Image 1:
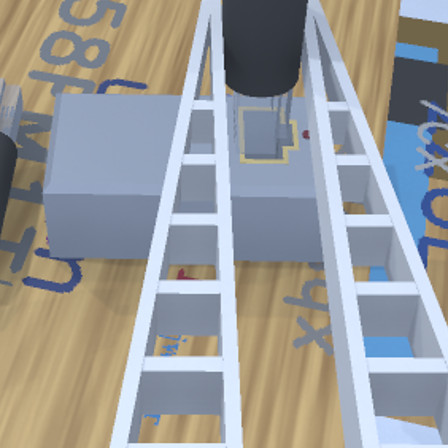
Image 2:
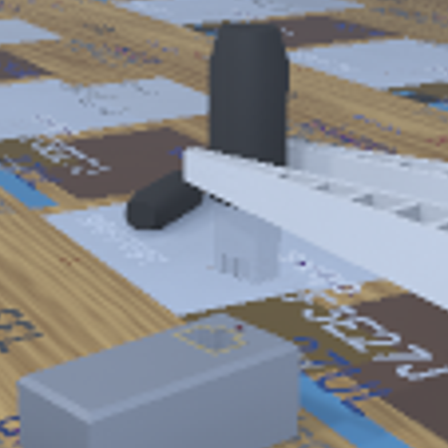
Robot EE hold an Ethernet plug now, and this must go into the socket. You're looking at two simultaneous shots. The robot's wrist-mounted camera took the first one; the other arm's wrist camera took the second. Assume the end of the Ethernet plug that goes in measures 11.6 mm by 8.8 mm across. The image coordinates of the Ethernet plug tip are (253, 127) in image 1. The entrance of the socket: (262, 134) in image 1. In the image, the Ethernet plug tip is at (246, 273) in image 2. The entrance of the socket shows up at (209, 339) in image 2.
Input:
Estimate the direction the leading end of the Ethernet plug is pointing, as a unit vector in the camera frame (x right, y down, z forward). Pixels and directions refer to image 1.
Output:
[-0.01, 0.76, 0.65]

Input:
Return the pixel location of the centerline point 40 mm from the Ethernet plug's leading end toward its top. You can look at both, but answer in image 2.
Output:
(248, 65)

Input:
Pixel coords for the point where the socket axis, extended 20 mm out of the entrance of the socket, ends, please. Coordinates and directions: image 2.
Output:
(208, 249)

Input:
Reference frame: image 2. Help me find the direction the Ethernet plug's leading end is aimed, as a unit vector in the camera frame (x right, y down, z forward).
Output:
[0.02, 0.91, 0.41]

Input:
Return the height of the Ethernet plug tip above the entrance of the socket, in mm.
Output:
19.8 mm

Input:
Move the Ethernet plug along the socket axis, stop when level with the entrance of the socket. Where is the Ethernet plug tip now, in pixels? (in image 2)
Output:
(245, 366)

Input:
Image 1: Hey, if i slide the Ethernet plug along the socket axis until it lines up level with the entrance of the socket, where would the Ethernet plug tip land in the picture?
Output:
(247, 199)

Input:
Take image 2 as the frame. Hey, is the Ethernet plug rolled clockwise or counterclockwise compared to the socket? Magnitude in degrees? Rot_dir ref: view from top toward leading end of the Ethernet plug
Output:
Counterclockwise, 1°

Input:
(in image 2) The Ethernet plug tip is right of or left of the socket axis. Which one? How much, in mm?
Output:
Right, 7.5 mm

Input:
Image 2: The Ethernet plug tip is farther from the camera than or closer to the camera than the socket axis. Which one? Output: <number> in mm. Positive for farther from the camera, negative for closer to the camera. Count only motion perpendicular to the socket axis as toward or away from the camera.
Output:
-13.9
